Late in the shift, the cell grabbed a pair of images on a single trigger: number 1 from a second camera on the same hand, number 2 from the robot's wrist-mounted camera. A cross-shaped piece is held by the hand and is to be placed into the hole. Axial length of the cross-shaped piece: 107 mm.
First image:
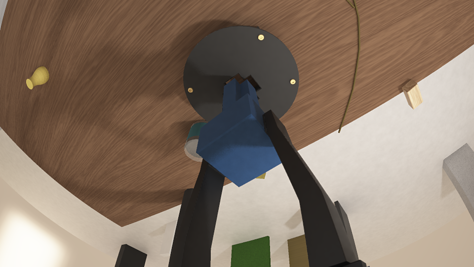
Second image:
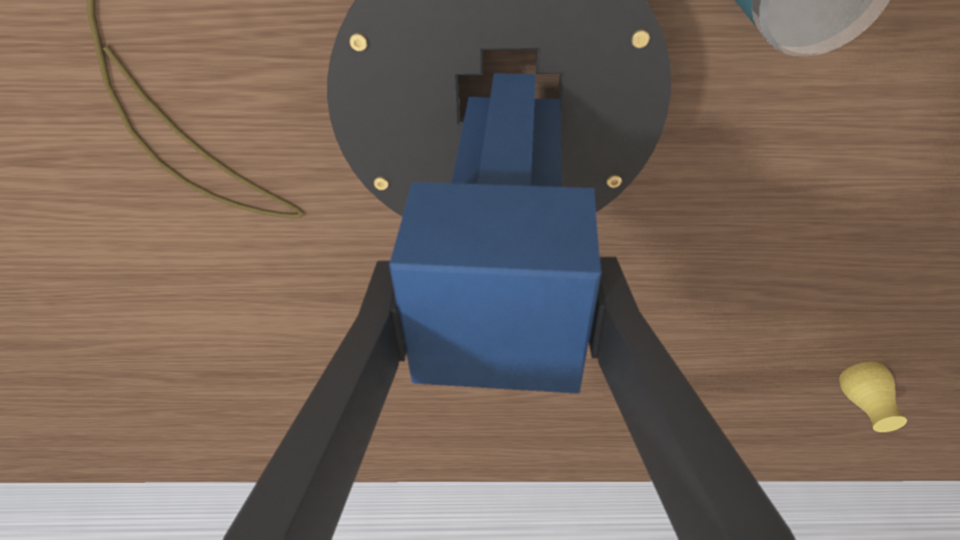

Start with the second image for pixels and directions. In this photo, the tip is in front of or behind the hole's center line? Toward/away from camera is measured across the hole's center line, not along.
Behind
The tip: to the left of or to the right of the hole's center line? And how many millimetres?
1.4 mm right
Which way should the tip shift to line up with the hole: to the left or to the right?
Left
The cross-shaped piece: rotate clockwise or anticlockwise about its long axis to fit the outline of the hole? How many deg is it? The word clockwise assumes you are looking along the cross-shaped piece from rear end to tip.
1° clockwise
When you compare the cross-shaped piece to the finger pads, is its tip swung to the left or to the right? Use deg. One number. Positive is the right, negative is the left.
5
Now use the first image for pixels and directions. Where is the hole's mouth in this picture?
[241, 91]
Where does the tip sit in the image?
[239, 93]
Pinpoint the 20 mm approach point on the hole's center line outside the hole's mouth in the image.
[241, 99]
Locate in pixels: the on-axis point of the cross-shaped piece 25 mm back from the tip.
[239, 103]
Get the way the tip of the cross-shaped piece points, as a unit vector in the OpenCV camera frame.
[-0.03, -0.57, 0.82]
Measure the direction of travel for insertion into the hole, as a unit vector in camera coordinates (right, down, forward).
[0.04, -0.62, 0.79]
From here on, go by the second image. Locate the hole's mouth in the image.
[509, 99]
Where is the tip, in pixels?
[513, 116]
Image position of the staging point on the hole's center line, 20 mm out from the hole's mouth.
[511, 127]
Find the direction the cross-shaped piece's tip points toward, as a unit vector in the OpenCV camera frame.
[0.09, -0.71, 0.70]
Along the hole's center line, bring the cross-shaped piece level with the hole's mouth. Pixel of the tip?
[513, 106]
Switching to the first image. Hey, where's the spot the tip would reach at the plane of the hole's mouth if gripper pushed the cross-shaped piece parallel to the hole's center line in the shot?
[239, 90]
